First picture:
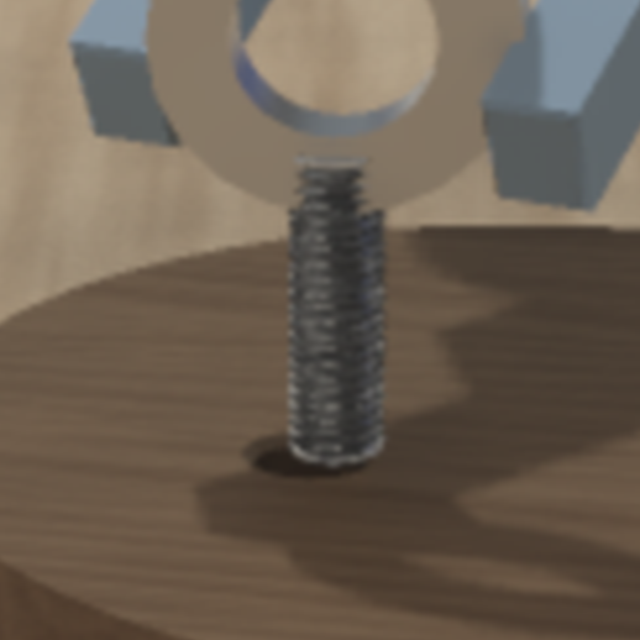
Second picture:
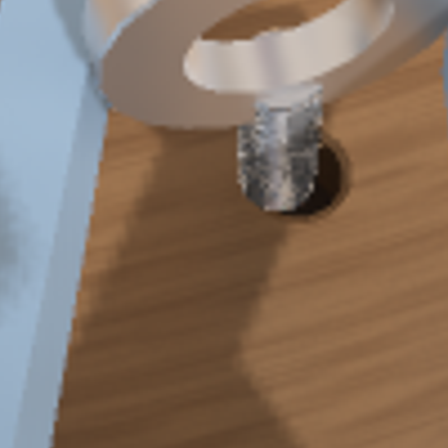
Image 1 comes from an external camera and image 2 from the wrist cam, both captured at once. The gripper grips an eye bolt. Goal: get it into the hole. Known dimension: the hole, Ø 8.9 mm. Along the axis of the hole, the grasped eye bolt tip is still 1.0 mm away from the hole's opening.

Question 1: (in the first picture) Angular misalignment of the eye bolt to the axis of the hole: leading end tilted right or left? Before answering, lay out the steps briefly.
Leading end at [336, 446]
30 mm back along its center line: [336, 114]
If it were straight, that would be at [354, 102]
The difference has a component of 16.9 px left
At about 12.63 px/mm, that's 16.9 / 12.63 = 1.3 mm
Its rear end leans asin(1.3 / 30) = 2° that way, so its leading end points right
Final answer: Right
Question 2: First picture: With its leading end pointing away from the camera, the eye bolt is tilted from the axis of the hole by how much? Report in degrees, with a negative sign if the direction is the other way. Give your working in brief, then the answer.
If it were straight, the eye bolt would be seen about 69° from end-on
It's seen about 63° from end-on
Its rear end leans 69 - 63 = 6° towards the camera, so its leading end points away from the camera
Final answer: 6
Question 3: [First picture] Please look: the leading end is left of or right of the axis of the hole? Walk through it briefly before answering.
Leading end at [336, 446], hole at [307, 454]
Gap along the axis ≈ 1.0 mm
Pushed straight in, it lands at [336, 457]
Its miss has a component of 29.1 px right
Scale that way ≈ 12.11 px/mm
Offset = 29.1 / 12.11 = 2.4 mm
Final answer: Right
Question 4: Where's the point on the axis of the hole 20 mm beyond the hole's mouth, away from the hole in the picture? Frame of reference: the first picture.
[318, 229]
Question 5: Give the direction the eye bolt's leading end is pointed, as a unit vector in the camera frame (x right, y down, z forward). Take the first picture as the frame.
[0.12, 0.85, 0.52]
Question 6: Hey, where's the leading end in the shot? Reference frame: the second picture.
[277, 177]
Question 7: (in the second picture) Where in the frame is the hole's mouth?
[300, 174]
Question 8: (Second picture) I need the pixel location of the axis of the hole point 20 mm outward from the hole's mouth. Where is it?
[305, 121]
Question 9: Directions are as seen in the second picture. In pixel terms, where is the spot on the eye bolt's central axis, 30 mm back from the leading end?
[280, 54]
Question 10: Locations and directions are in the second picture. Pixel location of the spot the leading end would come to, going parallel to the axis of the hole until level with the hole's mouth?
[277, 179]
